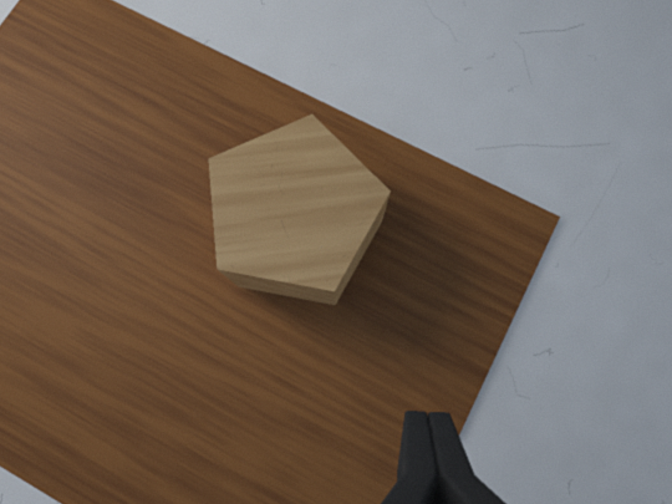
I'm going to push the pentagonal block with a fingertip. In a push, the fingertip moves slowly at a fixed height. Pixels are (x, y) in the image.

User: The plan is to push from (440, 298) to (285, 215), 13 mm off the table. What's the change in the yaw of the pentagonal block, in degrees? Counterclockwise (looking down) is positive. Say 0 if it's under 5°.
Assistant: 0
